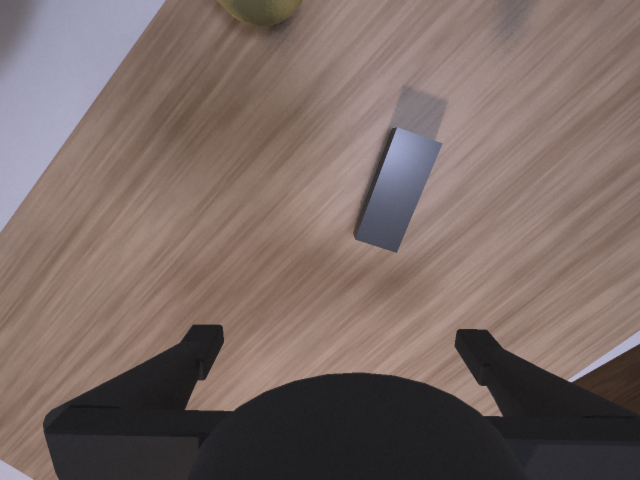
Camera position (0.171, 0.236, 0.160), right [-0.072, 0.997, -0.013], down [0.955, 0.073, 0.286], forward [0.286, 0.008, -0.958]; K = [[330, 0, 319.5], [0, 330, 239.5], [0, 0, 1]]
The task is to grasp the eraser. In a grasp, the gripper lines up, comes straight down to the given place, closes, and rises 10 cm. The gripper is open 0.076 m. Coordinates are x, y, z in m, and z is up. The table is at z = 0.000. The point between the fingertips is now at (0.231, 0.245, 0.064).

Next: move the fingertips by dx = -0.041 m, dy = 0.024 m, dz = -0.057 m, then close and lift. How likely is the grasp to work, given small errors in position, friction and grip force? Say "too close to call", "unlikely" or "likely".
likely
